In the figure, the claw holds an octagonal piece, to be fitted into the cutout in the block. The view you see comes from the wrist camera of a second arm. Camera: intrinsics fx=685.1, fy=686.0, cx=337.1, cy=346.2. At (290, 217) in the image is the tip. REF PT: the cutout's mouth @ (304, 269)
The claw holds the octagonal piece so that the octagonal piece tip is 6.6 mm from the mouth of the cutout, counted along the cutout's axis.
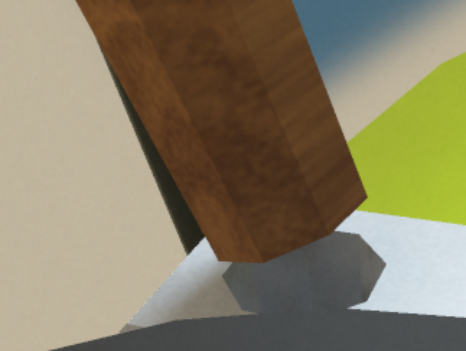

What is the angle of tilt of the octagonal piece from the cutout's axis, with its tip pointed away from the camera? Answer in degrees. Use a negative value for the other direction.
-8

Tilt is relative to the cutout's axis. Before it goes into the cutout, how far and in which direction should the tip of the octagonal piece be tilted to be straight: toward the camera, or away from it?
8° away from the camera

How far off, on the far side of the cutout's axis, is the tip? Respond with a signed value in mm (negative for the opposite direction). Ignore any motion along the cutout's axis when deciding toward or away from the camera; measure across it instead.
1.5

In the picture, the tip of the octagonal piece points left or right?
right

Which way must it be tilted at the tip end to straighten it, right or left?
left

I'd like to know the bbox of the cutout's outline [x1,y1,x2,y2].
[224, 227, 383, 320]

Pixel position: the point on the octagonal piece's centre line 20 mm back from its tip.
(211, 47)

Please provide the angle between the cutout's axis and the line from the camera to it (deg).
55 degrees

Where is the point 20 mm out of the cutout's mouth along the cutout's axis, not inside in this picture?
(286, 109)

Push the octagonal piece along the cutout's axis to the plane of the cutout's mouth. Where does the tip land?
(295, 264)

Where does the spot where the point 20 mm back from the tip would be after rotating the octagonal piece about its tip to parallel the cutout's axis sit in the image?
(268, 38)

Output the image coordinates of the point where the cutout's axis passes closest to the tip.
(298, 223)

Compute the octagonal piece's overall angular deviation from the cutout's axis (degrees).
19 degrees
